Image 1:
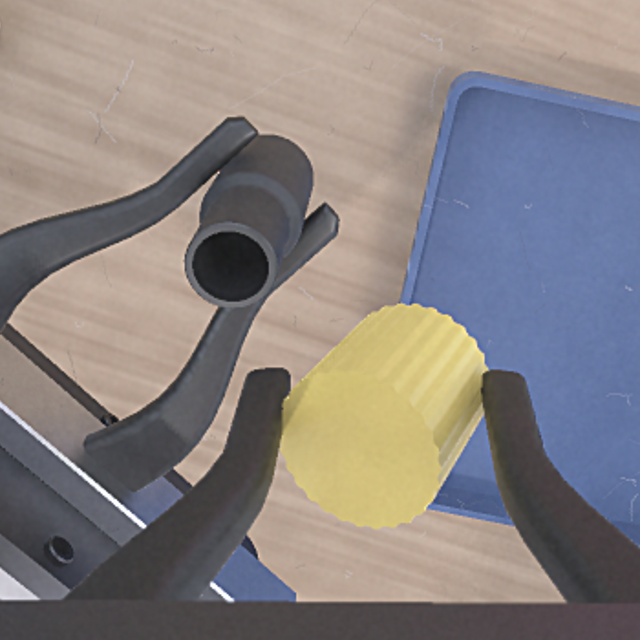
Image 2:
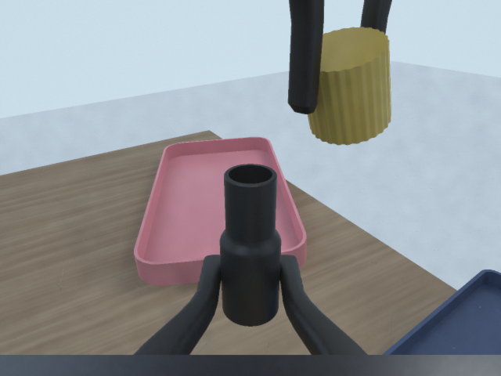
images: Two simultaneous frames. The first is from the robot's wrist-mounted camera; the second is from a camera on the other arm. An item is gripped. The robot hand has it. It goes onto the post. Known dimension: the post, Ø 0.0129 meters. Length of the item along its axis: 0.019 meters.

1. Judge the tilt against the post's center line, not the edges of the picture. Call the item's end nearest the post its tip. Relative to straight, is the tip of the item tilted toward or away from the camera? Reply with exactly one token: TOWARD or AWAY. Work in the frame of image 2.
AWAY
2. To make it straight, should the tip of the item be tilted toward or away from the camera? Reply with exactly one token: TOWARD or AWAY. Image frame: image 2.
TOWARD
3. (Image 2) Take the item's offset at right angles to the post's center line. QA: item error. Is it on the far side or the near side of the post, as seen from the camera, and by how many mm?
Far side, 15 mm
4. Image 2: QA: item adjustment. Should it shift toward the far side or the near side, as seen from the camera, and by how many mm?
Near side, 15 mm
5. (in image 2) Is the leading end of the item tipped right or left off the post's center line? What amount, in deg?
13° right
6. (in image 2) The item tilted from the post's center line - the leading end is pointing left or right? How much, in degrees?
13° right
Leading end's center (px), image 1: (416, 374)
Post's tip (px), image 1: (230, 266)
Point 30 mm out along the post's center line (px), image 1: (183, 375)
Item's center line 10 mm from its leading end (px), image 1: (388, 410)
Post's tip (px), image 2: (250, 174)
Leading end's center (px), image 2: (349, 119)
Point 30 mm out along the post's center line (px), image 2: (250, 41)
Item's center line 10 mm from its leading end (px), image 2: (345, 85)
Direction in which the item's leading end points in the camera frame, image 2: [0.26, 0.70, 0.66]
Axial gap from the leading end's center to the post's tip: 10 mm
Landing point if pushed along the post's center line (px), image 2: (345, 155)
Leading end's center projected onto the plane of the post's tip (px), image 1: (415, 340)
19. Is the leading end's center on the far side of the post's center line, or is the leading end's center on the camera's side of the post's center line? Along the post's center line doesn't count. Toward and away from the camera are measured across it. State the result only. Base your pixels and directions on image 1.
Far side
